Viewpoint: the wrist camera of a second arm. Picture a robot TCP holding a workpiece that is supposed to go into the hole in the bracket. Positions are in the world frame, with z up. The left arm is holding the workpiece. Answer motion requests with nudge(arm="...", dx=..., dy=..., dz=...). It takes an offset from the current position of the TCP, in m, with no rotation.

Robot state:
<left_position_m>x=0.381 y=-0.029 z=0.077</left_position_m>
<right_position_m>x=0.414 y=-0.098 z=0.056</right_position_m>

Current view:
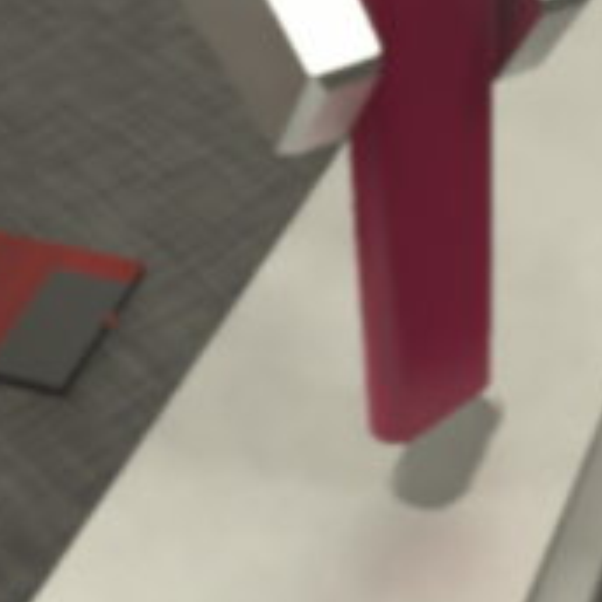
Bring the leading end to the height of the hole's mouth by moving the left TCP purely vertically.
nudge(arm="left", dx=0.000, dy=0.000, dz=-0.006)
